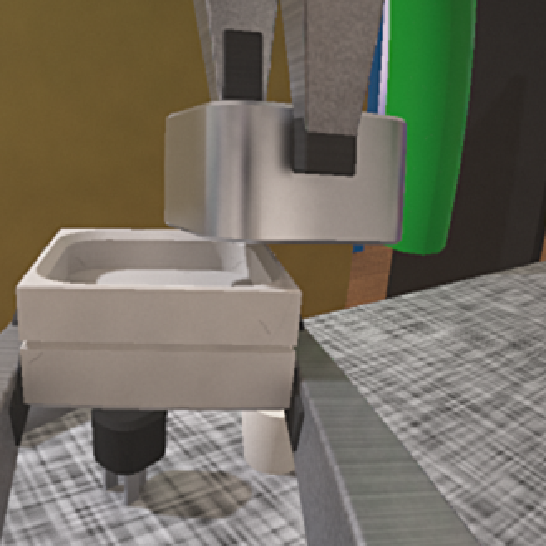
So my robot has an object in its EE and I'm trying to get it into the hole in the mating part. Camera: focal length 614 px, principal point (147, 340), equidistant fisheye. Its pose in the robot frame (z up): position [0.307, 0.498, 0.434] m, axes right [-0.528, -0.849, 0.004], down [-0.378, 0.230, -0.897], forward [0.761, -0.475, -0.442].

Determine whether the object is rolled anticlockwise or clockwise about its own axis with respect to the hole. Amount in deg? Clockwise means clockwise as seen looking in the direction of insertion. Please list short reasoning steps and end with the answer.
Across its leading end, its midline runs from (185, 231) to (358, 233)
Matched to the hole, that would run from (181, 229) to (367, 235)
So it's rolled about 14° anticlockwise
Final answer: 14° anticlockwise

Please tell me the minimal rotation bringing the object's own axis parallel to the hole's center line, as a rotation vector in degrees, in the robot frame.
[-3, -5, 0]

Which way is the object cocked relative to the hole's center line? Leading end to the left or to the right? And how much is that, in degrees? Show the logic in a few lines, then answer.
Leading end at (277, 231)
20 mm back along its center line: (280, 134)
If it were straight, that would be at (282, 134)
The difference has a component of 1.4 px to the left
At about 4.94 px/mm, that's 1.4 / 4.94 = 0.3 mm
Its rear end leans asin(0.3 / 20) = 1° that way, so its leading end points to the right
Final answer: 1° right

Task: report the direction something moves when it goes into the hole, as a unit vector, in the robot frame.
[-0.06, 0.05, -1.00]

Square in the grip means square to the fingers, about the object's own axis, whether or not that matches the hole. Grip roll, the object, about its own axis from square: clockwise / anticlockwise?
anticlockwise

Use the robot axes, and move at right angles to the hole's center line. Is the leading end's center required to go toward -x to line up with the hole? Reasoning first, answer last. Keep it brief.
Move to the right ≈ -24.1 mm, along [-0.63, -0.78, 0.00]
Move away from the viewer ≈ -2.1 mm, along [0.78, -0.62, -0.08]
x: -24.1 × -0.63 + -2.1 × 0.78 = 13.5 mm
Final answer: no

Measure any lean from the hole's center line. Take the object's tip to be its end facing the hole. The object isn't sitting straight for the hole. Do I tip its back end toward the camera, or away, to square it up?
Toward

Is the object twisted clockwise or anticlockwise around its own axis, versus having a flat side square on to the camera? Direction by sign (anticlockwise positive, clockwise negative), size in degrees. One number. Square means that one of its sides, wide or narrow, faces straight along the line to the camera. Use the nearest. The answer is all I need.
25
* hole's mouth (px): (159, 252)
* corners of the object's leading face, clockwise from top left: (160, 223), (315, 224), (412, 245), (220, 243)
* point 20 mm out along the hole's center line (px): (160, 155)
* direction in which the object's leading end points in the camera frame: [-0.01, 0.96, 0.27]
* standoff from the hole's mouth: 5.2 mm
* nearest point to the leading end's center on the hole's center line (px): (159, 228)
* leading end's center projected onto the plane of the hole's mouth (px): (276, 256)
